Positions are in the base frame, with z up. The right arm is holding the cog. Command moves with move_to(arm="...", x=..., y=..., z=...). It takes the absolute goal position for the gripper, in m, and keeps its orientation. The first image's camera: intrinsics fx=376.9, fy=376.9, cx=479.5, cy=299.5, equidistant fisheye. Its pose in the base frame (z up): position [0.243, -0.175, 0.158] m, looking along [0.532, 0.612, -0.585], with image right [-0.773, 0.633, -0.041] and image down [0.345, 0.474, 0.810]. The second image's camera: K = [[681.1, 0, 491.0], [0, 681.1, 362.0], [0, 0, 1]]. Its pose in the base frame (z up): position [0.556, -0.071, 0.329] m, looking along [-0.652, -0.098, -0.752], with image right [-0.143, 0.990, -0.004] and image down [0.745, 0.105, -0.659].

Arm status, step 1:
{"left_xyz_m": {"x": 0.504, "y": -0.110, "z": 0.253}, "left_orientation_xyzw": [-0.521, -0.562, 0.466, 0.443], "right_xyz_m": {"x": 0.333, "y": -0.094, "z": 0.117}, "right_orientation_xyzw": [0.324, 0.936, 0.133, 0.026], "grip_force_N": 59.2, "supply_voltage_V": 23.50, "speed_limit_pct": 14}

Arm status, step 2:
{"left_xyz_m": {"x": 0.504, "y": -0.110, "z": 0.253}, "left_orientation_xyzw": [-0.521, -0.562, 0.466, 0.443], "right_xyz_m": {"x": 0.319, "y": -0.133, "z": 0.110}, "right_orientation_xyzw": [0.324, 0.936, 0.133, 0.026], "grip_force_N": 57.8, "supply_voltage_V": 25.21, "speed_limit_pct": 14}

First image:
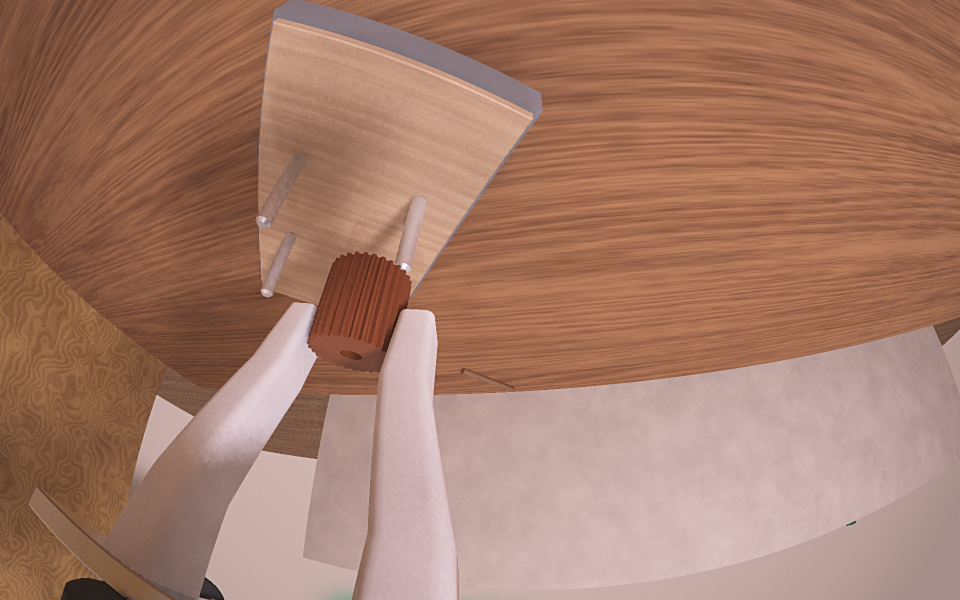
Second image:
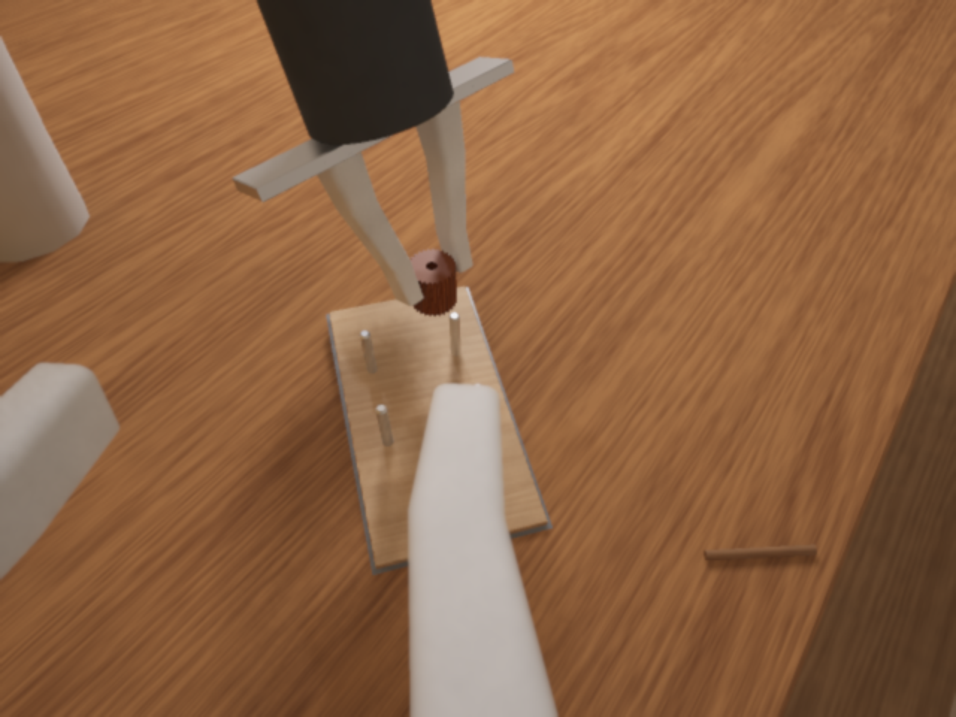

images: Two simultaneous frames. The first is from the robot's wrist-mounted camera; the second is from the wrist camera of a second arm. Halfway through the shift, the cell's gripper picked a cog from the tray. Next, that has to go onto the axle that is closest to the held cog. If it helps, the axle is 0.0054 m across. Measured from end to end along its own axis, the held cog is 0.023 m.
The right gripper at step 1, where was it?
{"x": 0.333, "y": -0.094, "z": 0.117}

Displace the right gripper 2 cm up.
move_to(arm="right", x=0.319, y=-0.133, z=0.130)

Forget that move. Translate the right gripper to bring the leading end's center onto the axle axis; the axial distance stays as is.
move_to(arm="right", x=0.320, y=-0.123, z=0.110)
